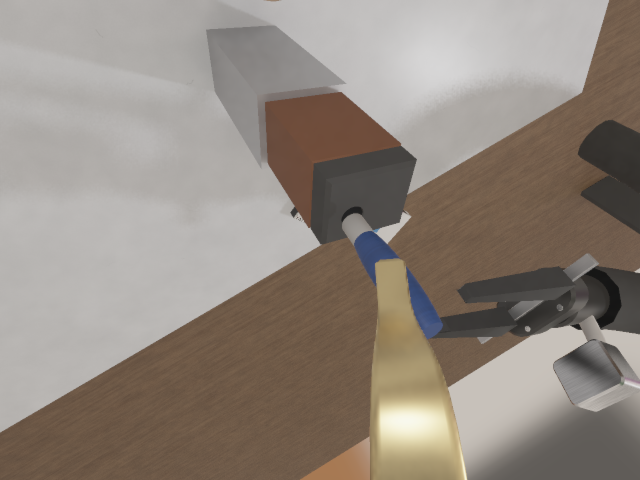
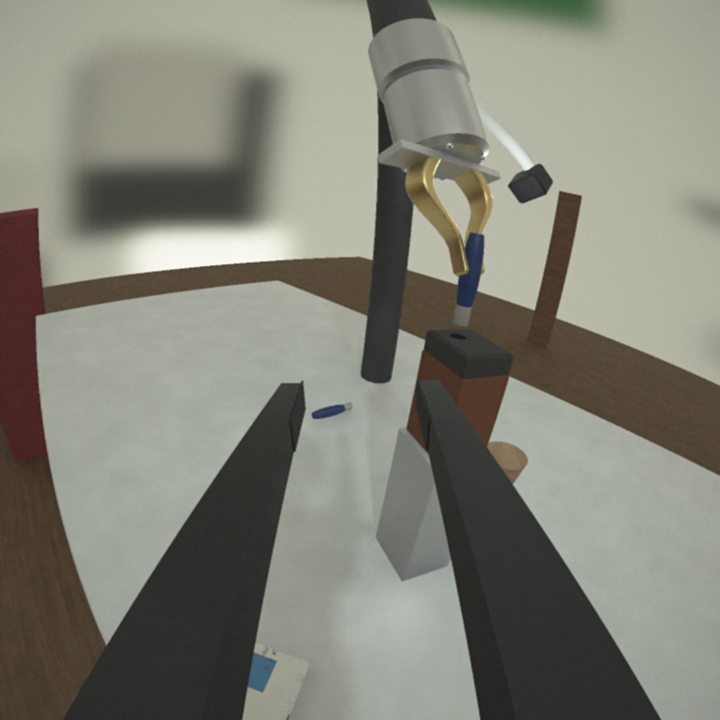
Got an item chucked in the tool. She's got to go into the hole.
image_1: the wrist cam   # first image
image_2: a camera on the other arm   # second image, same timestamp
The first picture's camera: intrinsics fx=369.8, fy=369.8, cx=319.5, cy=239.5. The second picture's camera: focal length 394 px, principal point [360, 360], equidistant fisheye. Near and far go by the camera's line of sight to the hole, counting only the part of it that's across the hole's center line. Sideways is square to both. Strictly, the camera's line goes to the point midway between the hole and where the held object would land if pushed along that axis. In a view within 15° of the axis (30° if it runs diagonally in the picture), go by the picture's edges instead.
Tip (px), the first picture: [352, 222]
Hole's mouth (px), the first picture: [352, 216]
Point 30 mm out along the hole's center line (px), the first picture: [388, 262]
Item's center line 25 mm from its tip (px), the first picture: [380, 261]
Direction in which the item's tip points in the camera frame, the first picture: [-0.38, -0.64, 0.67]
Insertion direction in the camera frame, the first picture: [-0.42, -0.65, 0.64]
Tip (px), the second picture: [460, 324]
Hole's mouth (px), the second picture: [457, 336]
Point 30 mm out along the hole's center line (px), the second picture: [467, 290]
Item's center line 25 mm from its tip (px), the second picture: [467, 285]
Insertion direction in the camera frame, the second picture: [-0.12, 0.91, 0.39]
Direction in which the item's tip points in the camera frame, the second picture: [-0.13, 0.93, 0.34]
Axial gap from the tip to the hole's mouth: 7 mm
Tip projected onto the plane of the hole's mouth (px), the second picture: [458, 333]
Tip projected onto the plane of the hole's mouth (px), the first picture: [344, 213]
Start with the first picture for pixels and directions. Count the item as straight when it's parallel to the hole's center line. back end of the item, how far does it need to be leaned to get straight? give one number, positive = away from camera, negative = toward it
+2.9°
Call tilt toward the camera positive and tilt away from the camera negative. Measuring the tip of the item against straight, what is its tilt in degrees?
-2.9°
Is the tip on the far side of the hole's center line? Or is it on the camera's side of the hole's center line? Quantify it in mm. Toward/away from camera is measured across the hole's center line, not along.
5 mm to the camera's side
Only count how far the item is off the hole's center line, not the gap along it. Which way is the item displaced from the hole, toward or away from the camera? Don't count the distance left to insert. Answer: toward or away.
toward
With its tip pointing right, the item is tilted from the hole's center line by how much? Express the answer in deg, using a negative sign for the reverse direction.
1.3
